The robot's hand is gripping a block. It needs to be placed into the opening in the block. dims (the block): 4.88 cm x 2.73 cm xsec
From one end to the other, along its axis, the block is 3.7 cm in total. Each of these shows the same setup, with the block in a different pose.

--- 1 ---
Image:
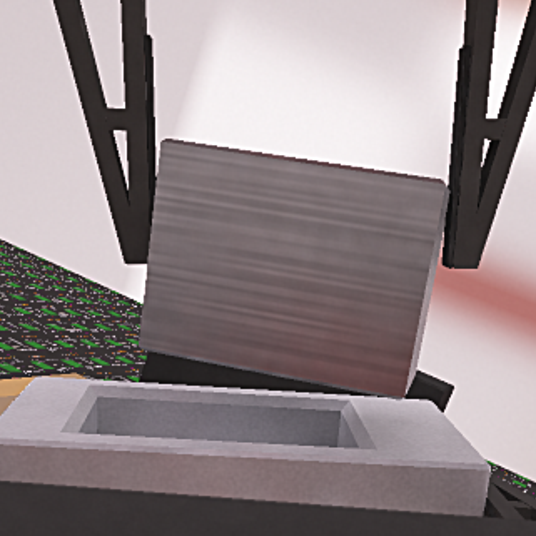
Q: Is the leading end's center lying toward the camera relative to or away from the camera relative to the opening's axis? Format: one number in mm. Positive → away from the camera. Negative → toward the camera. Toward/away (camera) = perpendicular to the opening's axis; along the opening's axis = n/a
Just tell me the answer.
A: 0.4
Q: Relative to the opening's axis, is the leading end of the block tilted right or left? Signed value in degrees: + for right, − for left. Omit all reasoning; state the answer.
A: -4
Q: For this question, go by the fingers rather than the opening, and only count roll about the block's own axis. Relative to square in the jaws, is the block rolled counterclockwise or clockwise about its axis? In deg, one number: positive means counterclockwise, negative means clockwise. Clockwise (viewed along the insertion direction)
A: -17
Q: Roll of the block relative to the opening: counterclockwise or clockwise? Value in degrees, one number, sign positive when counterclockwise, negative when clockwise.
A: -17
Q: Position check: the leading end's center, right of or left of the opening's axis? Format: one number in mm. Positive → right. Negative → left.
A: 11.3
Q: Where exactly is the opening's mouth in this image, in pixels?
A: (221, 414)

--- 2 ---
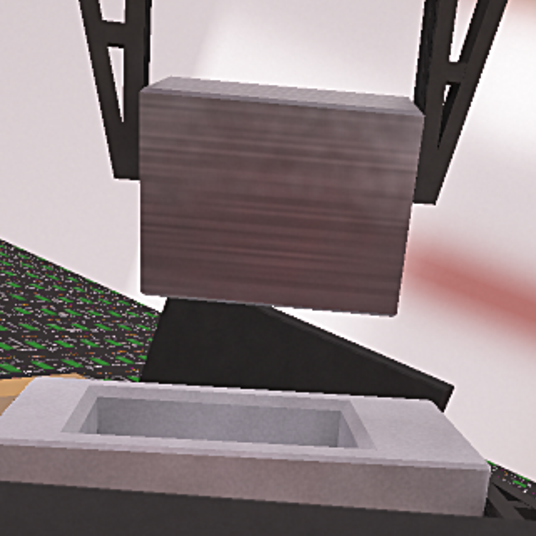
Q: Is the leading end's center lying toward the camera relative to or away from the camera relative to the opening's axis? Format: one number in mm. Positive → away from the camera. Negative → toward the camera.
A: 15.4
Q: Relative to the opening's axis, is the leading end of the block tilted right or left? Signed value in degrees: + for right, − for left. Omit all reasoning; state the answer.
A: 1
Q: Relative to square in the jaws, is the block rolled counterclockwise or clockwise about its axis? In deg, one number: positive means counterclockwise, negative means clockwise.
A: -12
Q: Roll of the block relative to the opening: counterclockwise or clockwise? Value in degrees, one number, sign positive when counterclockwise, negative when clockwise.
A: -6
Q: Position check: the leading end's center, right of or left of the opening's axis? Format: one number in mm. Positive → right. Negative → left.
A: 8.4
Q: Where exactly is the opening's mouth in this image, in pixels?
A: (221, 414)

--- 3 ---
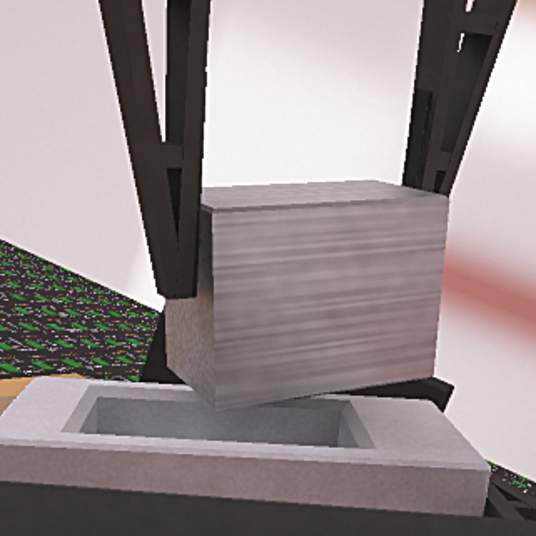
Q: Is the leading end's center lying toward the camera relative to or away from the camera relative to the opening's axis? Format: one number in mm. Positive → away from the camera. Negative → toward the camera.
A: 14.7
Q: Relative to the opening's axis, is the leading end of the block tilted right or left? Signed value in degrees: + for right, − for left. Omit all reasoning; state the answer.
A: 4
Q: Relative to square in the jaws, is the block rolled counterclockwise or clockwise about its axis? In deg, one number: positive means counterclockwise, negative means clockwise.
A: -9
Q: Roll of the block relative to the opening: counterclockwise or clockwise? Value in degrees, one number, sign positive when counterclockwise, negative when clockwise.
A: 22
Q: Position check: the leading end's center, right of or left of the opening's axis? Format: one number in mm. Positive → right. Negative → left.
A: 15.1
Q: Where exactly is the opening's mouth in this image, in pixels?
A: (221, 414)

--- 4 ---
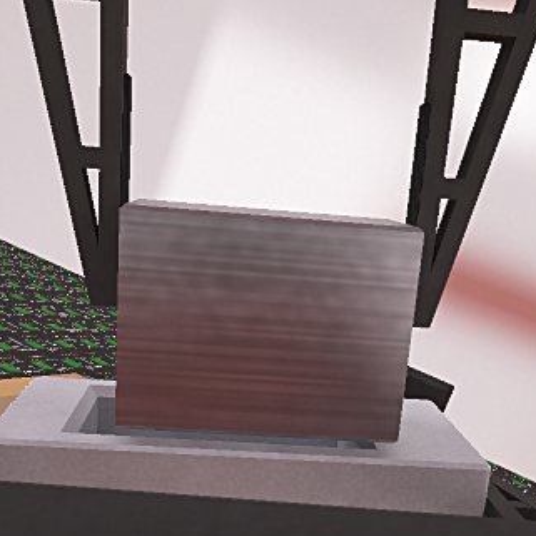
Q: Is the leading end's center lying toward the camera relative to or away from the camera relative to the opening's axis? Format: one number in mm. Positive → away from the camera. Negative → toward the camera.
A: -6.1
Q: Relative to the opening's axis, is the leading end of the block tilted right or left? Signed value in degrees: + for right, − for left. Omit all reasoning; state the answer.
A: 0
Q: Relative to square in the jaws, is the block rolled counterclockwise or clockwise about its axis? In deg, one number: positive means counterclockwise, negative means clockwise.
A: 0
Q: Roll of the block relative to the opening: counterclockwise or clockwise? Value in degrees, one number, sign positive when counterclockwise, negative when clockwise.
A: 0
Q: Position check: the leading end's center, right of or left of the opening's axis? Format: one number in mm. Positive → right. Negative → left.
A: 6.4
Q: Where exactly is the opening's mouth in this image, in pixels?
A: (221, 414)

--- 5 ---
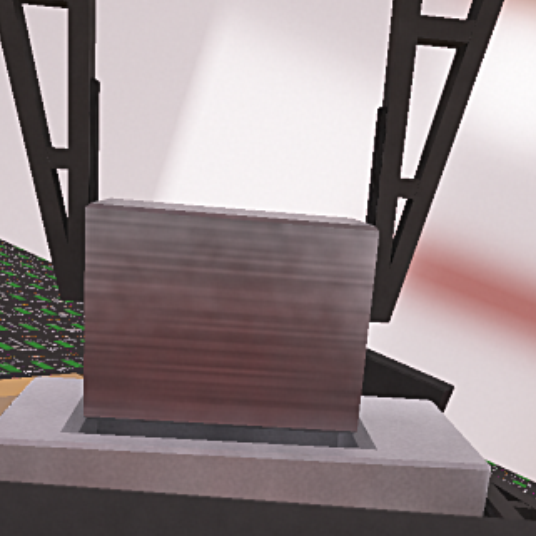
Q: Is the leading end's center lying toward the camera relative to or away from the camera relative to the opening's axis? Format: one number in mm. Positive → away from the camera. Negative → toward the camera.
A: 0.0
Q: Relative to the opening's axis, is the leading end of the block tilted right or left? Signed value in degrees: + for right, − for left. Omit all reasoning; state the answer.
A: 0
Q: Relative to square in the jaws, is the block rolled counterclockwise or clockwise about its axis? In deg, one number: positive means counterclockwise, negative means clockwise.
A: 0
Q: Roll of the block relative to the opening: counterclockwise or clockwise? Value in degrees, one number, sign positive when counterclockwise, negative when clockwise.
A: 0
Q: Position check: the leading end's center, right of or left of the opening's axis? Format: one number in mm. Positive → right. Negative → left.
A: 0.0
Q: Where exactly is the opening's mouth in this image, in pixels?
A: (221, 414)

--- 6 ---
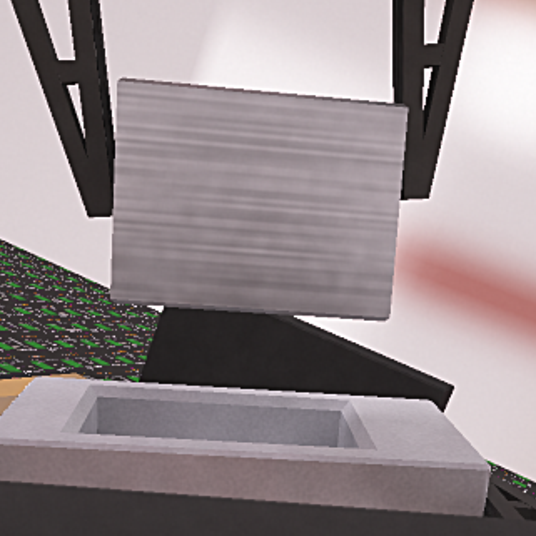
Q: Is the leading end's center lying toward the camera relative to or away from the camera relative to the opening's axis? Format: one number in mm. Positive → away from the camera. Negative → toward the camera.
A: 2.0
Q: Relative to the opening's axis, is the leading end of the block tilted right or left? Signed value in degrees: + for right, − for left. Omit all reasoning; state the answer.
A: 0
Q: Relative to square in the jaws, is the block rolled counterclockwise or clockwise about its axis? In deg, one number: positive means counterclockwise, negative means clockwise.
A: 1
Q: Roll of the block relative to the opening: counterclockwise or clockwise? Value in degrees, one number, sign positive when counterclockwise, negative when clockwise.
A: 0
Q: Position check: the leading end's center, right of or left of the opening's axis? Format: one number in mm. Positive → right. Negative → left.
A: 3.9
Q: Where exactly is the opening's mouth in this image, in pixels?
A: (221, 414)

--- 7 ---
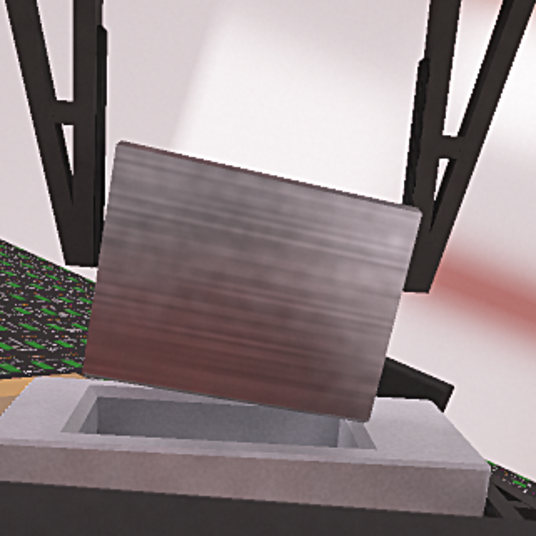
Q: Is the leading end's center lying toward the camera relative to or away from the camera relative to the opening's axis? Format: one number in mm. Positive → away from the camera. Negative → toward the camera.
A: -8.3
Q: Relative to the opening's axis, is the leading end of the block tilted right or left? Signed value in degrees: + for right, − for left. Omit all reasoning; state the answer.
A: -8
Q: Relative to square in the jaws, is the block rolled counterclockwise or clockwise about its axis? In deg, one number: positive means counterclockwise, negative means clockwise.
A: 6
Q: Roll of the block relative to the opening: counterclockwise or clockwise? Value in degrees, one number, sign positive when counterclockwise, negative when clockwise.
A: 5
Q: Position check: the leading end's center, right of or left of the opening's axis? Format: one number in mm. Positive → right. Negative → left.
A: 0.0
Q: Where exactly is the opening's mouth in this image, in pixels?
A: (221, 414)

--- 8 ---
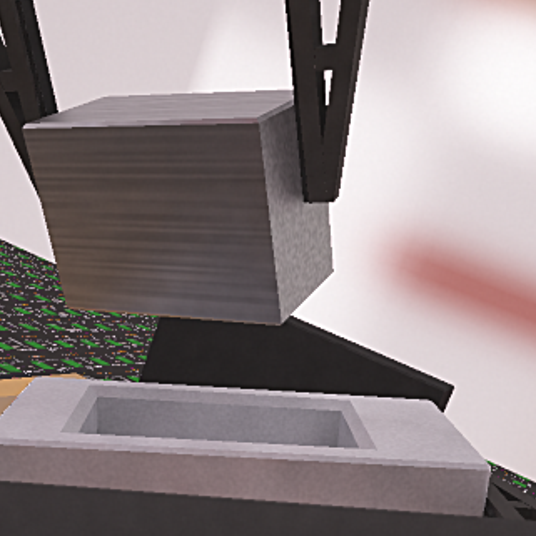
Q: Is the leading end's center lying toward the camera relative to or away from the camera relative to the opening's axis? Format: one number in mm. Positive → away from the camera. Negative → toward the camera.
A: 19.4
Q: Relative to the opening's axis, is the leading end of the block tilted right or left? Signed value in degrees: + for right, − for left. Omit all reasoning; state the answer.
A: 11
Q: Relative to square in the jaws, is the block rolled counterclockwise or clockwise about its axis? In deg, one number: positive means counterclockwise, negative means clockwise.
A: -7
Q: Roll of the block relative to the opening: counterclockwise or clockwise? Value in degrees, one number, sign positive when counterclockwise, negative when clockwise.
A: -28
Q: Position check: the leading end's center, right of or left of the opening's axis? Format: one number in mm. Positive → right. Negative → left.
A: -5.4
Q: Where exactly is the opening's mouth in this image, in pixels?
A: (221, 414)
